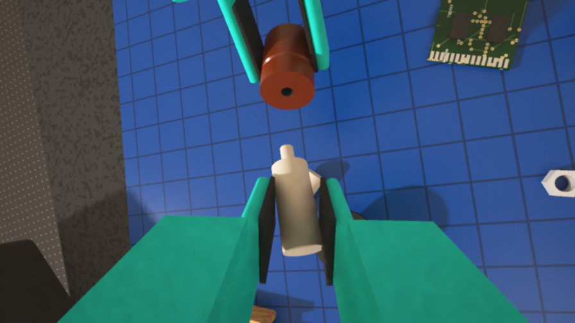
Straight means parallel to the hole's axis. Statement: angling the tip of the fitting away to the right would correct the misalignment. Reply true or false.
true
